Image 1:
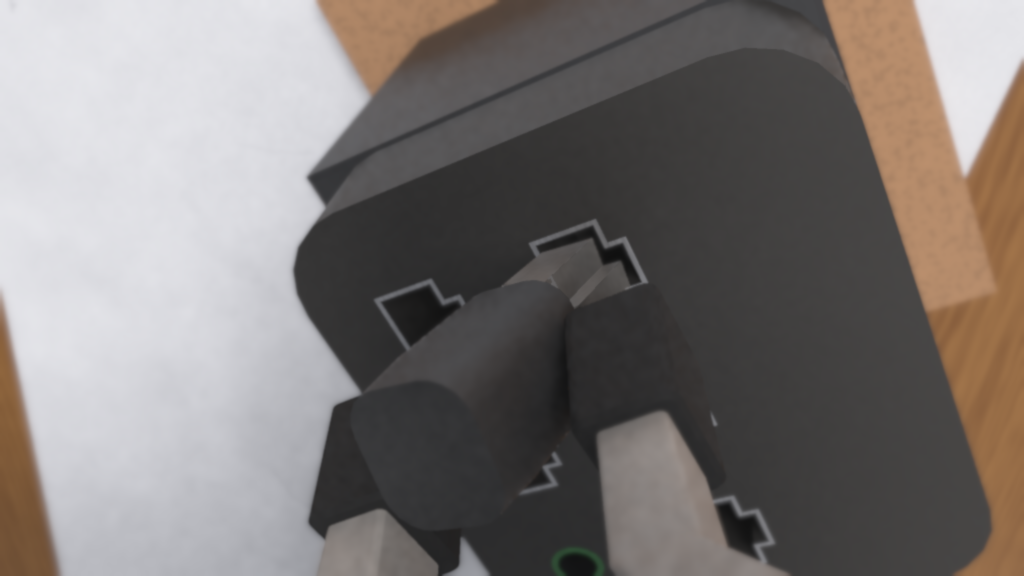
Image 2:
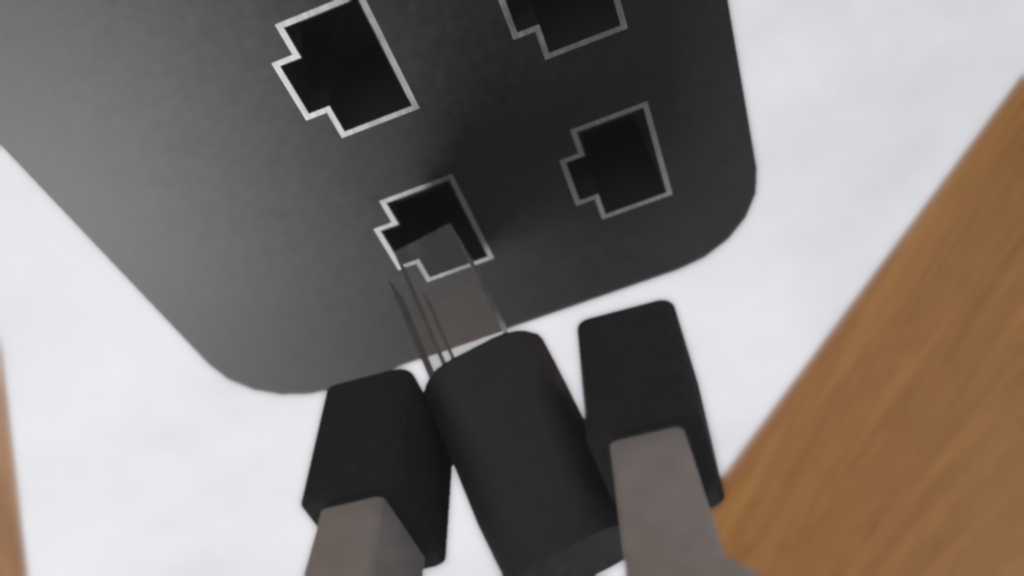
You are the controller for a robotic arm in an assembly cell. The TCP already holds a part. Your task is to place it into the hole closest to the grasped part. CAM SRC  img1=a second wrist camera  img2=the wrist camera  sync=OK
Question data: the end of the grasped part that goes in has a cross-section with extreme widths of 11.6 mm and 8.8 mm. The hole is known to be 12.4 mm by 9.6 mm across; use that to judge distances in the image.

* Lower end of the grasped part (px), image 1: (585, 292)
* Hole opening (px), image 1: (586, 278)
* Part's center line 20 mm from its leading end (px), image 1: (510, 370)
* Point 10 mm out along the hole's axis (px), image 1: (577, 326)
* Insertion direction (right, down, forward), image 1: [0.17, -0.53, 0.83]
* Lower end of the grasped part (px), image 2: (439, 263)
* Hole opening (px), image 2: (438, 230)
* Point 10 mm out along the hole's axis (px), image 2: (447, 292)
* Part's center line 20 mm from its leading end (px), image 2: (509, 415)
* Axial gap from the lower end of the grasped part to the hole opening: 4.4 mm
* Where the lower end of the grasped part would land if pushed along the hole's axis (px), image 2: (435, 236)
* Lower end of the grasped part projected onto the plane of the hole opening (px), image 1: (589, 271)

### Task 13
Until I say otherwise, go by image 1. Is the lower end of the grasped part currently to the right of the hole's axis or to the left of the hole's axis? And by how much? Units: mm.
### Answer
Right, 0.2 mm

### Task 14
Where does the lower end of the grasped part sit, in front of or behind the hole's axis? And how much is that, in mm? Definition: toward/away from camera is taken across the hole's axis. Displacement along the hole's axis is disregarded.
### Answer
In front, 1.0 mm

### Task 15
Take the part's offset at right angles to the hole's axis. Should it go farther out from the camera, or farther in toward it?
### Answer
Farther out from the camera, 1.0 mm.

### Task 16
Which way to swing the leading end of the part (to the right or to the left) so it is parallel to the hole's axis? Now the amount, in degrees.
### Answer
Left, 16 degrees

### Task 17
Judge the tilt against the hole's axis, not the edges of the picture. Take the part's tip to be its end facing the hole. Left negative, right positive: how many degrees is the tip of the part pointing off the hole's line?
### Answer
16°

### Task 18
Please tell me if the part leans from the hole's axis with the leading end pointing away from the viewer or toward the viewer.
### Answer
Away

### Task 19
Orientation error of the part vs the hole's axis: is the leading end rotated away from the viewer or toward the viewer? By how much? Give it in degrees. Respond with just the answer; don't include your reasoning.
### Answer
Away, 7 degrees
